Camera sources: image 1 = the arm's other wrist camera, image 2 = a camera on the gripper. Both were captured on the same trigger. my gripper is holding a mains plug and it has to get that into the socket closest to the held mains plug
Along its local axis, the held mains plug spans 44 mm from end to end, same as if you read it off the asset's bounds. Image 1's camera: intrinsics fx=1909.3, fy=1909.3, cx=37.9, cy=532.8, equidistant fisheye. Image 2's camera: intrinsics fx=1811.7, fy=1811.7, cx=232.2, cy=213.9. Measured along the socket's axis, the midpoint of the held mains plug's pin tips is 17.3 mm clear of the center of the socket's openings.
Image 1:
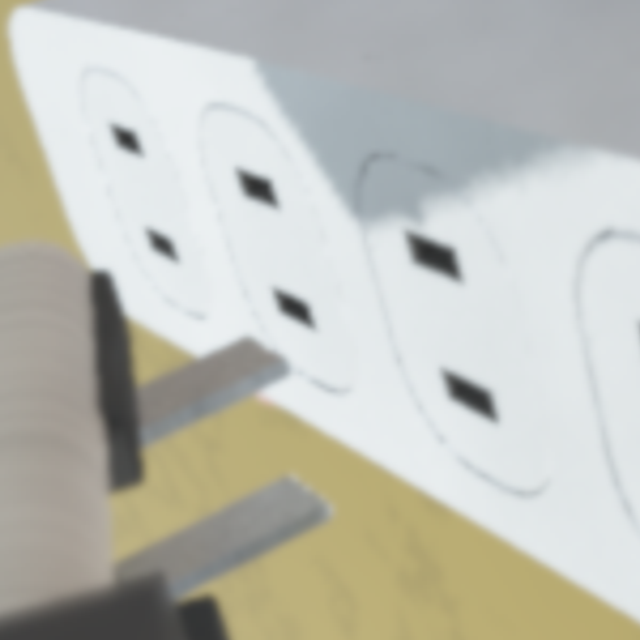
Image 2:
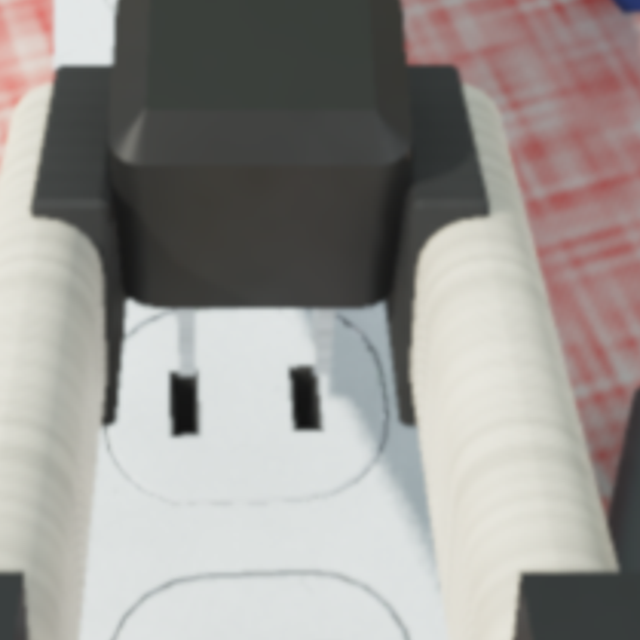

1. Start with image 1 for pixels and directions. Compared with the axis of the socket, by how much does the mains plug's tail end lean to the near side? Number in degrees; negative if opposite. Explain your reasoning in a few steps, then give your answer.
Leading end at (293, 425)
10 mm back along its center line: (180, 481)
If it were straight, that would be at (180, 481)
The difference has a component of 0.1 px to the far side
At about 3.55 px/mm, that's 0.1 / 3.55 = 0.0 mm
Its tail end leans asin(0.0 / 10) = 0° that way
Answer: 0
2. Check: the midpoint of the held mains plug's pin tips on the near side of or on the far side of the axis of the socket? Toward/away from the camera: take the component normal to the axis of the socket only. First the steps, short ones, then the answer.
Image 1: leading end at (293, 425), socket at (451, 326)
Image 2: leading end at (254, 348), socket at (244, 400)
Let g be the gap along the axis, d the offset away from image 1's camera, and s the offset downward in image 1
s ≈ 1.4 mm
In image 1 it looks 14.1 mm out along the axis: 0.91 g + 0.42 d = 14.1
In image 2 it looks 5.0 mm out along the axis: 0.5 g + 0.75 d - 0.44 s = 5.0
Solving: g = 17.4 mm, d = -4.1 mm
Answer: Near side
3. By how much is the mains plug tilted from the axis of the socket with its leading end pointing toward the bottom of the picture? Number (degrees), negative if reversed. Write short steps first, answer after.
Leading end at (293, 425)
10 mm back along its center line: (180, 481)
If it were straight, that would be at (180, 481)
The difference has a component of 0.2 px toward the bottom of the picture
At about 13.43 px/mm, that's 0.2 / 13.43 = 0.0 mm
Its tail end leans asin(0.0 / 10) = 0° that way
Answer: 0
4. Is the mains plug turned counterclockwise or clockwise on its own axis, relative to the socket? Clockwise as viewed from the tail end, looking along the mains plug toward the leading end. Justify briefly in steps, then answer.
Across its leading end, its midline runs from (270, 344) to (315, 502)
Matched to the socket, that would run from (268, 342) to (317, 504)
So it's rolled about 3° clockwise
Answer: Clockwise
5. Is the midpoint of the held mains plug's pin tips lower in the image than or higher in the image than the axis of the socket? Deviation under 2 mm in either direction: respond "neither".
neither
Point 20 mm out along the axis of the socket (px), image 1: (241, 430)
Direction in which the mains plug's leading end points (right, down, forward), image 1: [0.88, -0.44, 0.19]
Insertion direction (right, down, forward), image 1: [0.88, -0.43, 0.19]
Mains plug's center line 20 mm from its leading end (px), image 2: (256, 227)
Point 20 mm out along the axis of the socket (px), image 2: (246, 295)
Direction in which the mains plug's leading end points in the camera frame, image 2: [0.00, 0.58, 0.81]
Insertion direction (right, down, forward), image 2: [0.00, 0.58, 0.81]
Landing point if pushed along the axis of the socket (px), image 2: (252, 436)
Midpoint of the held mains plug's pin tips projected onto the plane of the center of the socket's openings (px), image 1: (478, 333)
